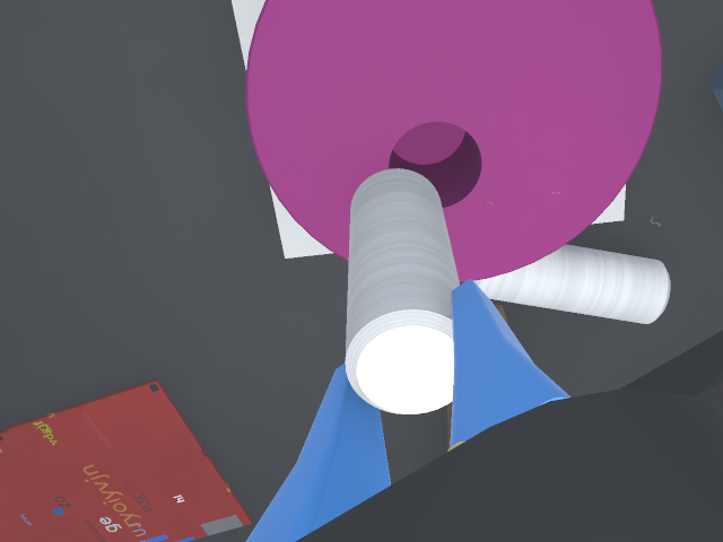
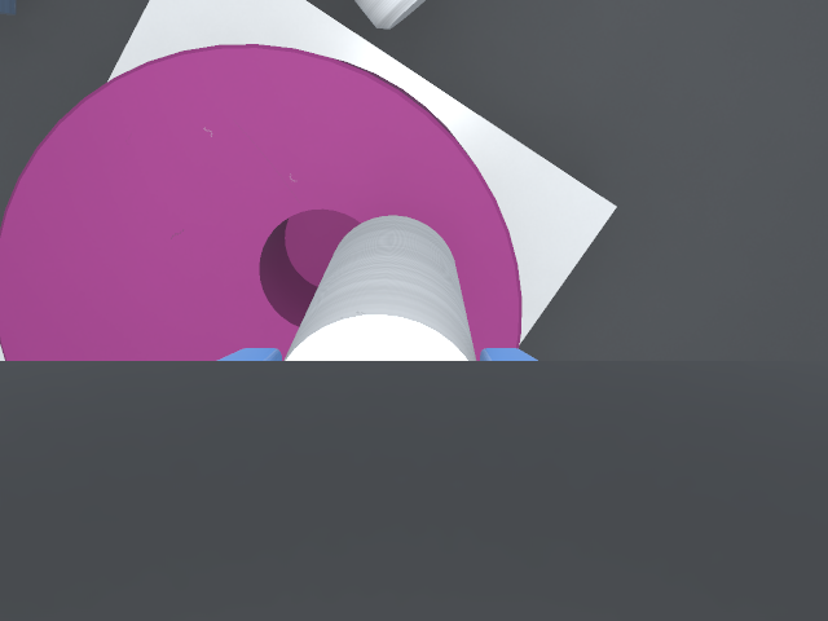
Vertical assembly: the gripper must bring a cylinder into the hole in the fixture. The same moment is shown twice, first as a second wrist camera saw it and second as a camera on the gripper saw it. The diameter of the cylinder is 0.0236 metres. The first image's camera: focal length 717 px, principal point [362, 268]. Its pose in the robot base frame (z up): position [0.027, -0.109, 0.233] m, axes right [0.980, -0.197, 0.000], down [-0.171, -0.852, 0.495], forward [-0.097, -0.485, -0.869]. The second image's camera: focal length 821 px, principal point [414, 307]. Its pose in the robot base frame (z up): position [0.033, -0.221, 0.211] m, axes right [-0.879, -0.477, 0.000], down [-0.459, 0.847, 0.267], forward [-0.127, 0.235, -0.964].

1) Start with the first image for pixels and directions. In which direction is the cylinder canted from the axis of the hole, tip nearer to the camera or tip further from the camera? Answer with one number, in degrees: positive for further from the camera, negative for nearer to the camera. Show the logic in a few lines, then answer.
If it were straight, the cylinder would be seen about 25° from end-on
It's seen about 25° from end-on
Its rear end leans 25 - 25 = 0°
Answer: 0
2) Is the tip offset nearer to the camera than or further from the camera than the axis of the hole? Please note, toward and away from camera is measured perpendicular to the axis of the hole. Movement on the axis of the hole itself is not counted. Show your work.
The first image: tip at [395, 207], hole at [435, 166]
The second image: tip at [393, 276], hole at [322, 272]
Let g be the gap along the axis, d the offset away from the first image's camera, and s the offset to the right in the first image
s ≈ -11.9 mm
In the first image it looks 7.8 mm out along the axis: 0.38 g + 0.92 d + 0.08 s = 7.8
In the second image it looks -5.0 mm out along the axis: 0.25 g - 0.97 d - 0.04 s = -5.0
Solving: g = 5.8 mm, d = 7.1 mm
Answer: Further
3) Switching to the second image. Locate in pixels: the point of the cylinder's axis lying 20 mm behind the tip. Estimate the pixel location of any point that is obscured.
[390, 304]
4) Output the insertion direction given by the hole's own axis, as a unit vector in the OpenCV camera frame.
[0.00, -0.27, 0.96]
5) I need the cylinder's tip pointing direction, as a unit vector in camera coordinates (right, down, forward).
[0.00, -0.27, 0.96]
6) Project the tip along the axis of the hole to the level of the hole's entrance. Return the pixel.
[394, 269]
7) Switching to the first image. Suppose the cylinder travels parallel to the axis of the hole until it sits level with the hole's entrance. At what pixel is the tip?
[394, 199]
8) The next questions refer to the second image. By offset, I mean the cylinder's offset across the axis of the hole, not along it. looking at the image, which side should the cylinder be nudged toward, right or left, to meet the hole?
left
